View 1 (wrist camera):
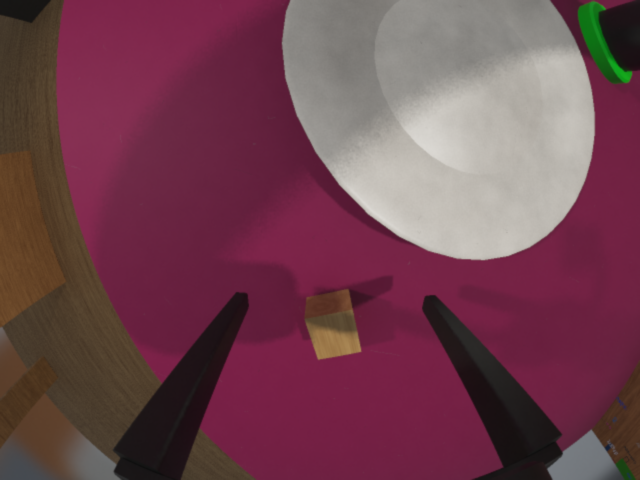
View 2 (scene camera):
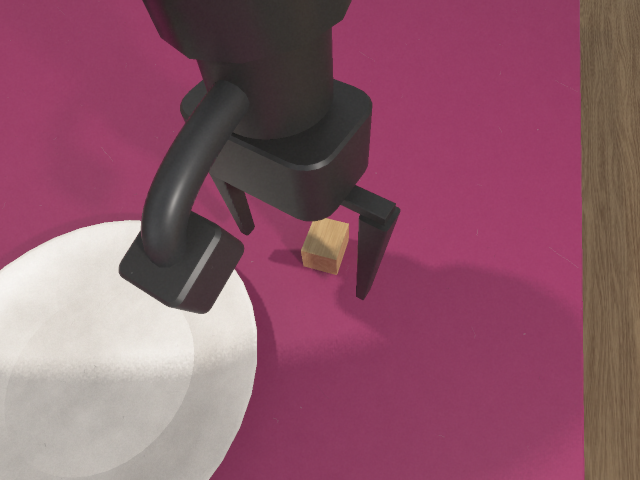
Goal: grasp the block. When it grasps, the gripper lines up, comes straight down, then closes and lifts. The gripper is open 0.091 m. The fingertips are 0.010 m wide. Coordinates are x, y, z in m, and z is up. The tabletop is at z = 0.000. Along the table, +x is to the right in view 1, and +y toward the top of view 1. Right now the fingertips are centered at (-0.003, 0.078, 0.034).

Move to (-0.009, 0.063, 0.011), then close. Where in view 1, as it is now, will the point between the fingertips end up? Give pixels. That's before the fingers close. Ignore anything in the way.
(324, 304)

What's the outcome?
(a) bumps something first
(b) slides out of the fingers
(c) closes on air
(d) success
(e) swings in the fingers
d

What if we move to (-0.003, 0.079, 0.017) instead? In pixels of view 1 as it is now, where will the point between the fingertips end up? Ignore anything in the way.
(336, 286)

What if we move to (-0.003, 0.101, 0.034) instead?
(339, 261)

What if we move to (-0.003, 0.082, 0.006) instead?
(335, 273)

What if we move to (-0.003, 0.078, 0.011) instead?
(335, 283)

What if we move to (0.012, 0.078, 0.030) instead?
(365, 299)
